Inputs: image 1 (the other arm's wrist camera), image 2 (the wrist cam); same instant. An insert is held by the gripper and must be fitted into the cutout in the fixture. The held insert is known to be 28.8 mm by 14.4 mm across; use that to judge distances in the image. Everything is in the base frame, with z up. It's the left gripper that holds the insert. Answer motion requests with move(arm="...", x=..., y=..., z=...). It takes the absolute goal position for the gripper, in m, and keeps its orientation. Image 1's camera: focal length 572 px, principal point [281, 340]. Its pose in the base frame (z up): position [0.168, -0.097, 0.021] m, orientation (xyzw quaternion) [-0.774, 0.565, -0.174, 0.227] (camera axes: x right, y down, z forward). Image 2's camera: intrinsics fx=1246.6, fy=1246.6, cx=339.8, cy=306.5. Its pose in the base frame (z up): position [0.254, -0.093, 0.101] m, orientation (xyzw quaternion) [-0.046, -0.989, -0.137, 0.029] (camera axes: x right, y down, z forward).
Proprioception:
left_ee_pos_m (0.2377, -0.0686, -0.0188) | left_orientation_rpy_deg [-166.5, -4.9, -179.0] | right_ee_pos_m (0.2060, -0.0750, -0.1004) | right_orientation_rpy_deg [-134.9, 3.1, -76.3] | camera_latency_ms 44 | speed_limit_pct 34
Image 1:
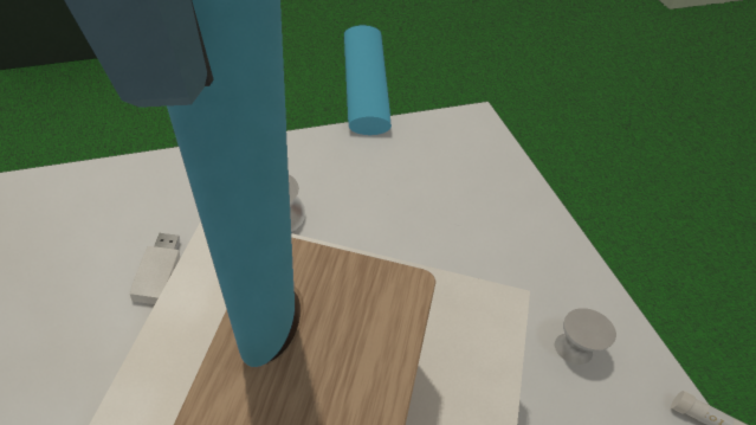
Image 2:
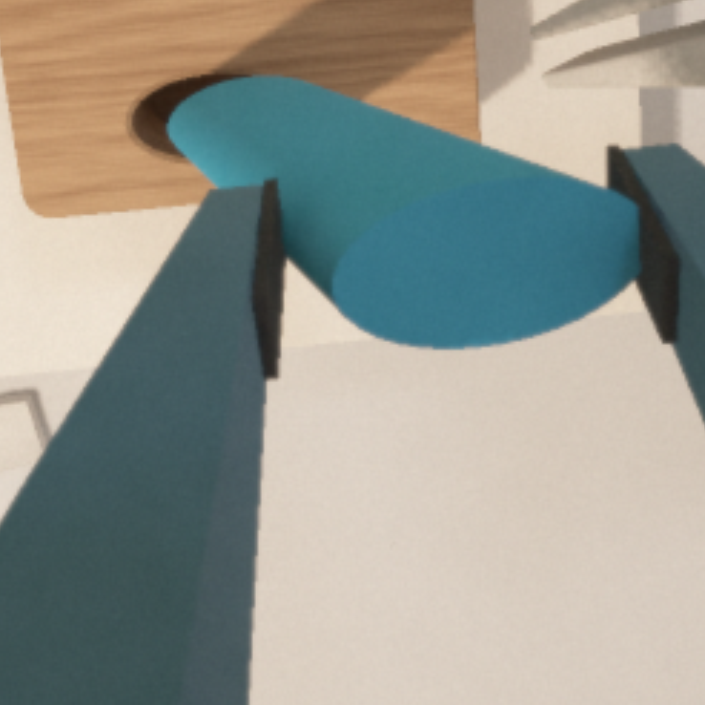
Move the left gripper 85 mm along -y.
move(arm="left", x=0.2377, y=-0.1536, z=-0.0188)
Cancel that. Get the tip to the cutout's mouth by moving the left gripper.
move(arm="left", x=0.2444, y=-0.0685, z=-0.0284)
